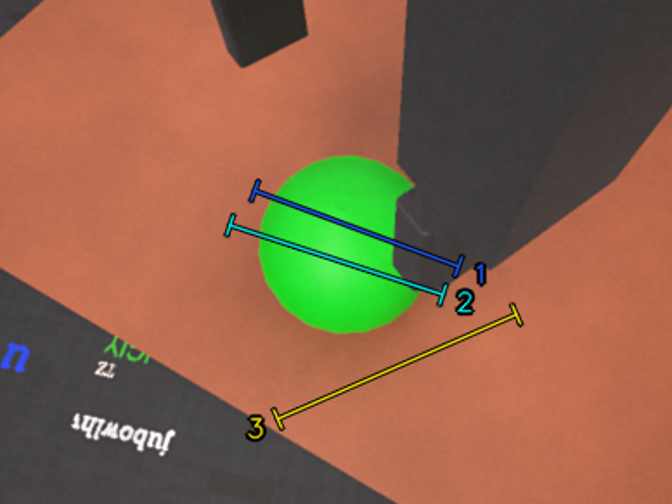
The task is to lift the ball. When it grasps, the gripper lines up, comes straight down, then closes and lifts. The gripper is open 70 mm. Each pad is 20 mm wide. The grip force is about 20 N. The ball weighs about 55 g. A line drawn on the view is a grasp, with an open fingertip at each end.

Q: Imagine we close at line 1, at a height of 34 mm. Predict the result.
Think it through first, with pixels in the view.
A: Open fingertips: [254, 190] and [458, 266]
Way in: clear.
The fingers overlap it by 22 mm from their tips.
Width at the pads: 54 mm
Once gripped, the pads press on it about 10° from head-on.
Weight: about 55 g
Center of mass: [347, 243], 4 mm horizontally from the middle of where it's gripped
The pads can hold that.
Answer: It's held firmly, and lifts cleanly.
